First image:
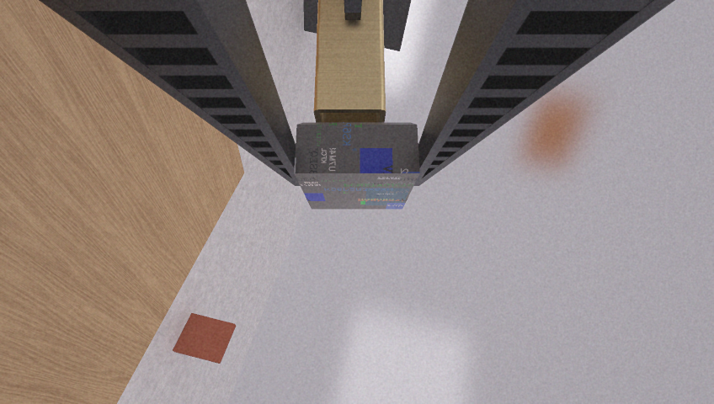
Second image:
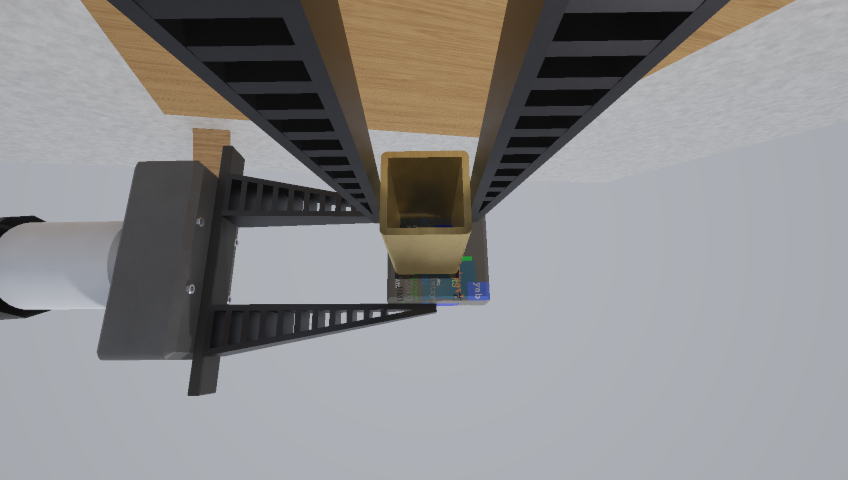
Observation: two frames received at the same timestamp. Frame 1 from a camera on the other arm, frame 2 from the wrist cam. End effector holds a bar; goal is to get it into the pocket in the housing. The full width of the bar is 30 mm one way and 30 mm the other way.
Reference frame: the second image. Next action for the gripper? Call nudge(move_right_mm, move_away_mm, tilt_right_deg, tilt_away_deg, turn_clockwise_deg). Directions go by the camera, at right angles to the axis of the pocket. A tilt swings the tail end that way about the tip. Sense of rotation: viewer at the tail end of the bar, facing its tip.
nudge(0.2, 0.0, 0, 0, 0)
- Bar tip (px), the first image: (350, 127)
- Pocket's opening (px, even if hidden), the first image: (350, 142)
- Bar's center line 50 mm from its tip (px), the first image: (350, 36)
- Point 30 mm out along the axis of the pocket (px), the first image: (350, 84)
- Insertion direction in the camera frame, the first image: [0.00, 0.96, -0.28]
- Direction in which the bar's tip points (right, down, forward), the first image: [0.00, 0.96, -0.28]
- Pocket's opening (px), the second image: (426, 247)
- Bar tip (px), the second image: (426, 243)
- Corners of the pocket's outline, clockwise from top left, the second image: (395, 218), (456, 217), (459, 278), (395, 278)
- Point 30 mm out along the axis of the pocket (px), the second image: (426, 229)
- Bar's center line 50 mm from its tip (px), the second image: (425, 206)
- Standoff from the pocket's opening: 7.5 mm
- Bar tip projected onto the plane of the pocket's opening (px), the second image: (426, 247)
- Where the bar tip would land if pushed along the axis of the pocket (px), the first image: (350, 142)
